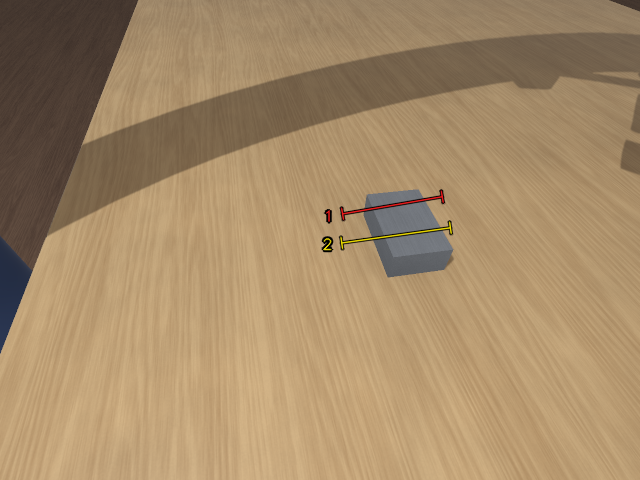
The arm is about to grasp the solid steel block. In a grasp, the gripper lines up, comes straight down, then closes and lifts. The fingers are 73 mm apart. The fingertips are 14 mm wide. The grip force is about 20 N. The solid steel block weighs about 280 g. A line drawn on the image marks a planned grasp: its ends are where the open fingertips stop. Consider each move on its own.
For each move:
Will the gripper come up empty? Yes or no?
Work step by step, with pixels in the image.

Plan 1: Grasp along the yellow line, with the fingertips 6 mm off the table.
Open fingertips: (341, 242) and (450, 227)
Way in: clear.
The fingers overlap it by 12 mm from their tips.
Width at the pads: 35 mm
Once gripped, the pads press on it head-on.
Weight: about 280 g
Center of mass: (403, 230), 1 mm horizontally from the middle of where it's gripped
The pads can hold that.
Answer: No

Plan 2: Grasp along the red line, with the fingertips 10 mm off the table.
Open fingertips: (342, 213) and (442, 196)
Way in: clear.
The fingers overlap it by 9 mm from their tips.
Width at the pads: 36 mm
Once gripped, the pads press on it head-on.
Weight: about 280 g
Center of mass: (403, 230), 24 mm horizontally from the middle of where it's gripped
The pads can hold that.
Answer: No
